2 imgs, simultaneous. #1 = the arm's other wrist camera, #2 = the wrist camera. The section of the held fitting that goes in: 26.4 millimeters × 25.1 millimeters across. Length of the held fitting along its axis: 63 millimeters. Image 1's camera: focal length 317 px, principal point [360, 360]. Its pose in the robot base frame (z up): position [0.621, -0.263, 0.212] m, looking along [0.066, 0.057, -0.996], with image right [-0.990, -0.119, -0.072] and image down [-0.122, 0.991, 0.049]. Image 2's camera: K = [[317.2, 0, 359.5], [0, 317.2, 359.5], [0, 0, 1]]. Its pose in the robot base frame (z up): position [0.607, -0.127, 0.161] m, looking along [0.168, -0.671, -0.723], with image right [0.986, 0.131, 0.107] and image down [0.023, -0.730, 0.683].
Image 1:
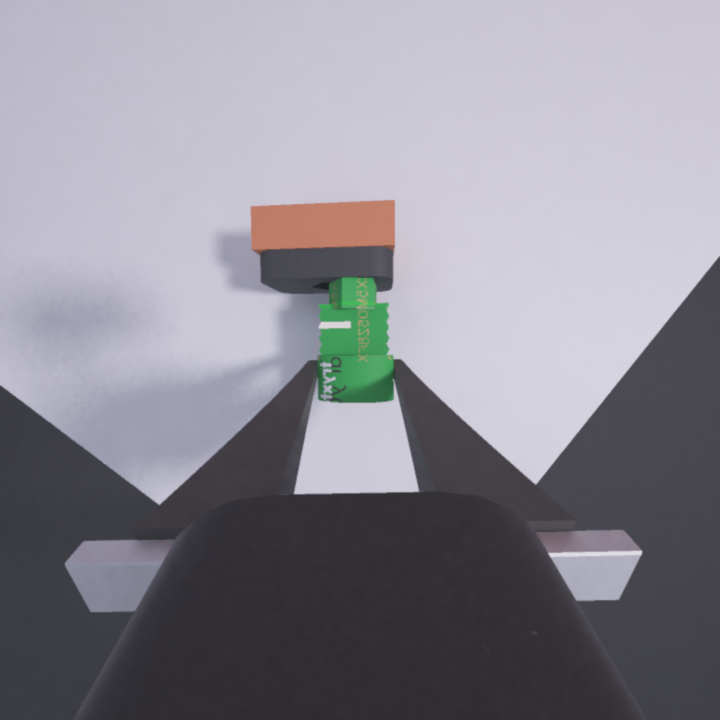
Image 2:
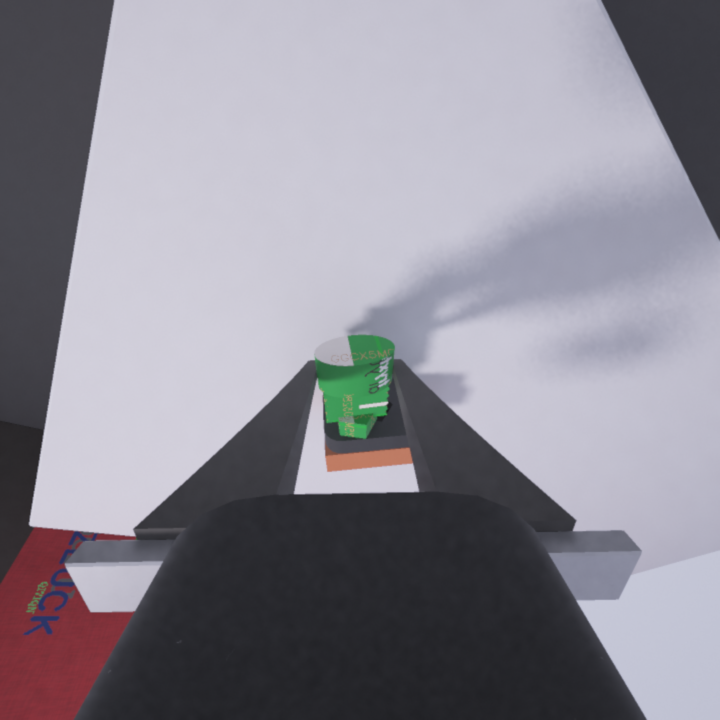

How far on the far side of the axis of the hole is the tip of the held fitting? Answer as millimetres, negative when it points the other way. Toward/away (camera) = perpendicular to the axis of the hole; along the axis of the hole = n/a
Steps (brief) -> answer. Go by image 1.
Image 1: tip at [354, 281], hole at [334, 286]
Image 2: tip at [355, 422], hole at [372, 406]
Let g be the gap along the axis, d the offset away from image 1's camera, and s the offset to the right in image 1
s ≈ 11.0 mm
In image 1 it looks -2.4 mm out along the axis: 0.98 g + 0.18 d - 0.01 s = -2.4
In image 2 it looks -11.3 mm out along the axis: 0.62 g + 0.78 d - 0.04 s = -11.3
Solving: g = 0.3 mm, d = -14.1 mm
Answer: -14.1
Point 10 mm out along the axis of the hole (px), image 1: [334, 303]
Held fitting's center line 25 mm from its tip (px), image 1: [354, 328]
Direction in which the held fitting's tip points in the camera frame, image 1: [-0.01, -1.00, -0.05]
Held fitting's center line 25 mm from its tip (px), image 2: [355, 397]
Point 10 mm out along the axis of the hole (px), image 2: [372, 396]
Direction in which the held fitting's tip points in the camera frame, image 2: [0.00, 0.73, 0.69]
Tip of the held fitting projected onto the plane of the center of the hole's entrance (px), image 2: [355, 422]
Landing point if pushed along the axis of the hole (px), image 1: [354, 281]

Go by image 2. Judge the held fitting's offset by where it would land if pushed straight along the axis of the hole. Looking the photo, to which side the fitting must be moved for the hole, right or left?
Right
